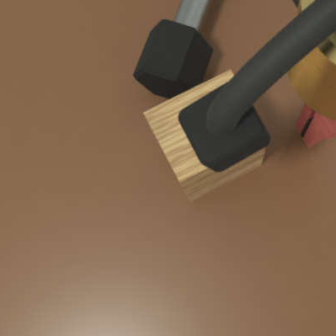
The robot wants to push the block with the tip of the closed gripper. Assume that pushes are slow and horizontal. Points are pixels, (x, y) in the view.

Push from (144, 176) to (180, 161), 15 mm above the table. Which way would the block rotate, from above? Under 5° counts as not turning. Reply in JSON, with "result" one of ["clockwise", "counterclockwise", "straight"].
{"result": "straight"}
